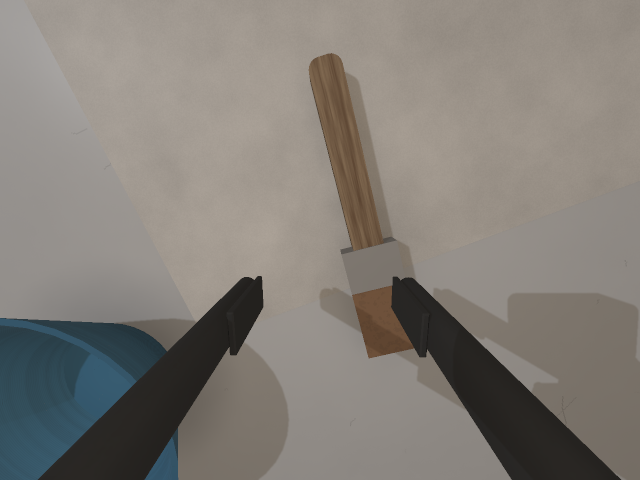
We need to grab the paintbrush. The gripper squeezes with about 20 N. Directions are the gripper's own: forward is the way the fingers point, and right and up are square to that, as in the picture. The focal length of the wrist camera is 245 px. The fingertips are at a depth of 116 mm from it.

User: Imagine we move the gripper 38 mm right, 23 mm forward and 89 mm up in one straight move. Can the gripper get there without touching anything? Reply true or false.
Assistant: true

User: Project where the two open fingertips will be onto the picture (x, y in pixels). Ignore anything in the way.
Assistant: [342, 105] and [465, 103]

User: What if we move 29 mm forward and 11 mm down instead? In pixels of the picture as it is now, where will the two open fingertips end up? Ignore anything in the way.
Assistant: [276, 290] and [377, 290]

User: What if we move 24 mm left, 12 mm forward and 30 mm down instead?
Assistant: [227, 334] and [338, 335]
